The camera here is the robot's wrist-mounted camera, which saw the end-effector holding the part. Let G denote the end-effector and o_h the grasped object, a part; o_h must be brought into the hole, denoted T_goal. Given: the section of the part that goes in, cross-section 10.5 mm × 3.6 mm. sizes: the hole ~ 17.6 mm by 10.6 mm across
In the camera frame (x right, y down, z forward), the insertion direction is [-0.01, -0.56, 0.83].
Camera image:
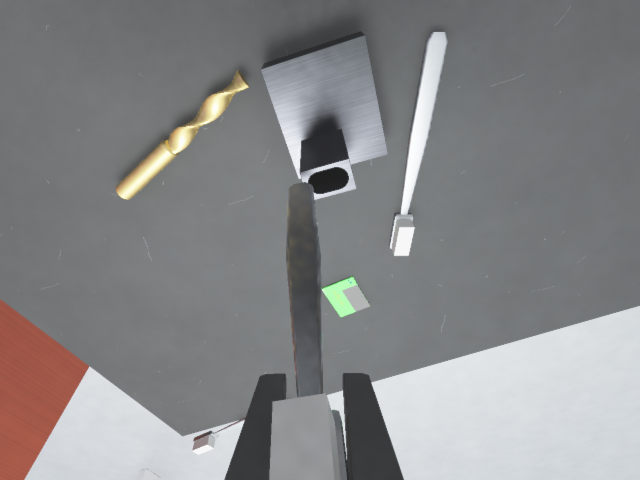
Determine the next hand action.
Tilt the part's tail end 2 degrees left, pivoting on its leading end. Turn it 6 degrees counterclockwise, as seen from its tail end. Shift the part 11.8 mm right. Then slide it straight in.
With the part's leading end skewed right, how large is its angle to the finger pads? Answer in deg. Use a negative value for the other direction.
-3
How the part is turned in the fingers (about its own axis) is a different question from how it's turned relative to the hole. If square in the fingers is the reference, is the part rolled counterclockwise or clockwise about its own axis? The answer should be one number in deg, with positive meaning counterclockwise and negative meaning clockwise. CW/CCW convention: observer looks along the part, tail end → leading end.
10
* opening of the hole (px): [328, 180]
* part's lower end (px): [299, 185]
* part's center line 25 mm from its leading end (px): [301, 216]
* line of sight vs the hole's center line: 26 degrees
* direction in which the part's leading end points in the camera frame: [-0.05, -0.55, 0.83]
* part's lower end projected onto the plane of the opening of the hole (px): [300, 180]
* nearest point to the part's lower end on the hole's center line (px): [328, 186]
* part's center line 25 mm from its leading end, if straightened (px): [298, 217]
